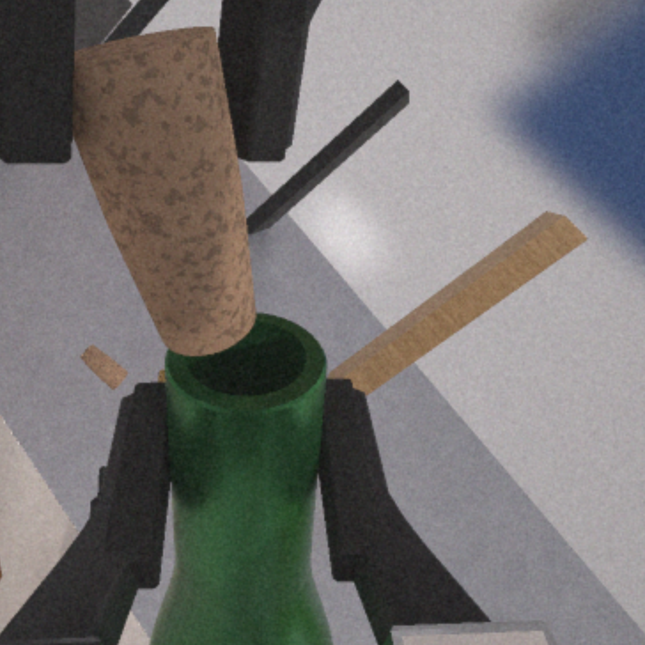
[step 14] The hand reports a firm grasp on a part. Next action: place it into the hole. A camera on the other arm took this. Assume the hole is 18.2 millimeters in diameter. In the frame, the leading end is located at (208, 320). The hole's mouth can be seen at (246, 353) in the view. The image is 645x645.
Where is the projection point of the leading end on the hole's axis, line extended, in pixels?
(246, 324)
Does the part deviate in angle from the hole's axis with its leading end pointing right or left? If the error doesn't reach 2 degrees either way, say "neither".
Right
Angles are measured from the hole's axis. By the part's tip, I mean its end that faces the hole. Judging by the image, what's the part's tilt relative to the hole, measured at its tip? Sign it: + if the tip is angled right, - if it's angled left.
11.3°
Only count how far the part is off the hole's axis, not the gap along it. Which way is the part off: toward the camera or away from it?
Away from the camera, 1.4 mm.
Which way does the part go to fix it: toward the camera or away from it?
Toward the camera, 1.4 mm.
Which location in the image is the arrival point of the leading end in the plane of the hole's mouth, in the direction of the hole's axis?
(208, 348)
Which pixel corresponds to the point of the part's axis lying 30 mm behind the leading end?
(154, 127)
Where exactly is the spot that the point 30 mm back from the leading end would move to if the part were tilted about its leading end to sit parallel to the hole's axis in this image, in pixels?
(205, 117)
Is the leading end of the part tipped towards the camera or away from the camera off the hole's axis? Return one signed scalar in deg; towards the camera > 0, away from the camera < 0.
-6.8
